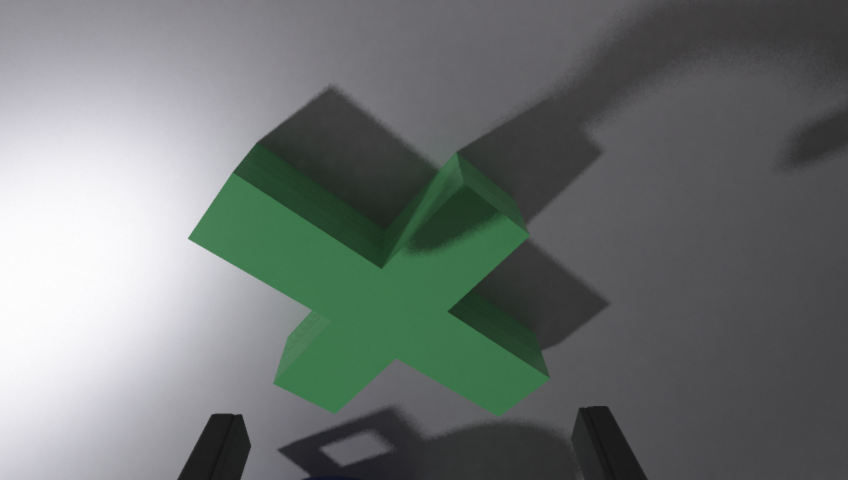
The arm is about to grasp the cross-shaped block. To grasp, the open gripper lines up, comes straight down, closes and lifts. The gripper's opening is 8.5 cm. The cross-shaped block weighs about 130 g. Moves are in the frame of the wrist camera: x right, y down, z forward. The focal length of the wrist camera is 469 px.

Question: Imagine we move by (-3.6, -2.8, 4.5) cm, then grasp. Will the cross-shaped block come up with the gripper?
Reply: No

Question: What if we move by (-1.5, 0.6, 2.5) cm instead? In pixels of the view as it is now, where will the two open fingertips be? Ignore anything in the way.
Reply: (229, 415) and (501, 410)

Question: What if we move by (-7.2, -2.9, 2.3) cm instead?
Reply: (41, 306) and (320, 302)

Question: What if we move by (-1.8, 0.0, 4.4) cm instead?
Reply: (243, 379) and (485, 375)

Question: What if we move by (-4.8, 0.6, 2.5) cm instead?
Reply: (123, 417) and (397, 412)

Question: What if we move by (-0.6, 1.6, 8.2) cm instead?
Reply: (305, 390) and (500, 387)

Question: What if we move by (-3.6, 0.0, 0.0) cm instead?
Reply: (108, 429) and (438, 422)
